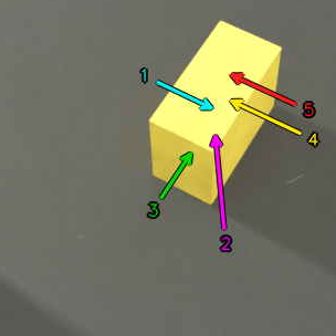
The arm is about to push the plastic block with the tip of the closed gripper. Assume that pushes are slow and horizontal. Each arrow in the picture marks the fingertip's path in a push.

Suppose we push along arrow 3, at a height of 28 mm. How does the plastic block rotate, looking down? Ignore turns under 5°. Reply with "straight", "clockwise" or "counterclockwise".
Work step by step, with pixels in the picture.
The push goes from [161, 197] to [190, 153].
In the picture, it goes mostly up.
The center of mass is at [215, 112]. Projected to the push's height, it's at [215, 117].
The push's line passes through the center of mass.
Pushing up, through the center of mass, slides it with almost no turn.
Answer: straight
